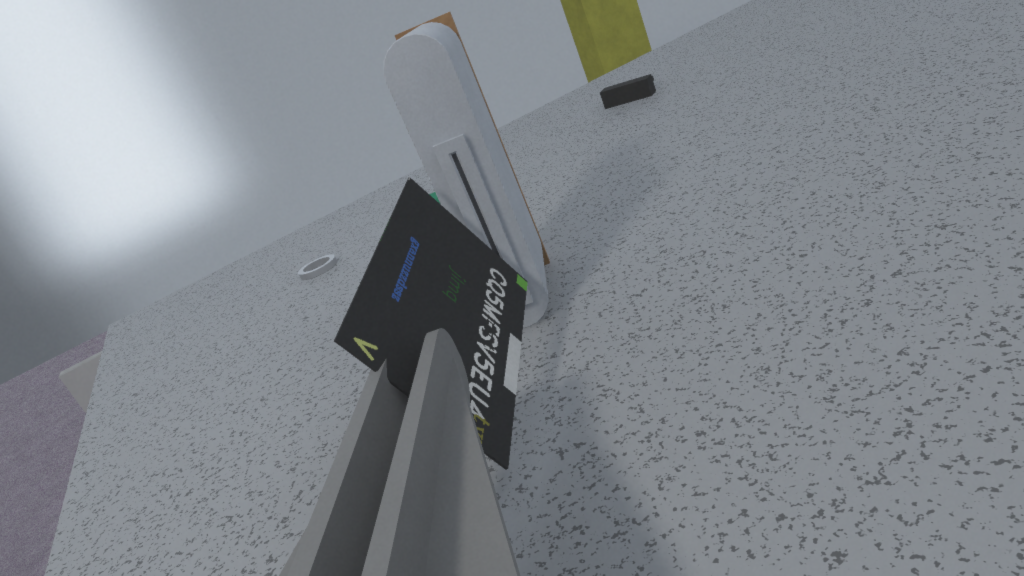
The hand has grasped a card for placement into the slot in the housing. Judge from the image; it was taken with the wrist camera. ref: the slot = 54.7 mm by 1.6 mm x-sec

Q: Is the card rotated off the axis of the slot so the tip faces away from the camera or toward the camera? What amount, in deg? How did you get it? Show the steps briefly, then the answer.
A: If it were straight, the card would be seen about 19° from end-on
It's seen about 30° from end-on
Its tail end leans 30 - 19 = 11° away from the camera, so its tip points toward the camera
=> 11 deg toward

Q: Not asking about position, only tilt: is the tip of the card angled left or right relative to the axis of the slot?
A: Right

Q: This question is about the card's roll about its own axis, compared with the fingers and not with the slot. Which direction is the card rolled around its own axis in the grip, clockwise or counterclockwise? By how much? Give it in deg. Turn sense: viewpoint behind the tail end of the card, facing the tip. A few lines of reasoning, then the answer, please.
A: Across its tip, its midline runs from x=412, y=180 to x=524, y=279
Square in the fingers, that would run from x=438, y=164 to x=498, y=292
So it's rolled about 24° counterclockwise
=> 24 deg counterclockwise

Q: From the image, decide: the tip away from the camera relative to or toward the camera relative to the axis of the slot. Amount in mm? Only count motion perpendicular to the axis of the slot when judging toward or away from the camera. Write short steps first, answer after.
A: Tip at x=470, y=231, slot at x=485, y=228
Gap along the axis ≈ 5.8 mm
Pushed straight in, it lands at x=470, y=226
Its miss has a component of 0.5 px toward the camera
Scale that way ≈ 2.78 px/mm
Offset = 0.5 / 2.78 = 0.2 mm
=> 0.2 mm toward

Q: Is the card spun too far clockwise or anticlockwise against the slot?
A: anticlockwise

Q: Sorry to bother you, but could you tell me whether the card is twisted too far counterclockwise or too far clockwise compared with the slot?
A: Counterclockwise

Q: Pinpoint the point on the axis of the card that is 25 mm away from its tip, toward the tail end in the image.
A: x=460, y=271

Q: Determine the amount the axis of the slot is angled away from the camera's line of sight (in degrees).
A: 19

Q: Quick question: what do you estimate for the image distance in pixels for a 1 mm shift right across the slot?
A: 2.9

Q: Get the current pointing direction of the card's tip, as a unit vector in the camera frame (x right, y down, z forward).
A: [0.08, -0.55, 0.83]

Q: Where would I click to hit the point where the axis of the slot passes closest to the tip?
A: x=484, y=233

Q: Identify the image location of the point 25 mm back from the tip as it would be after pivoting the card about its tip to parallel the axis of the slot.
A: x=466, y=258
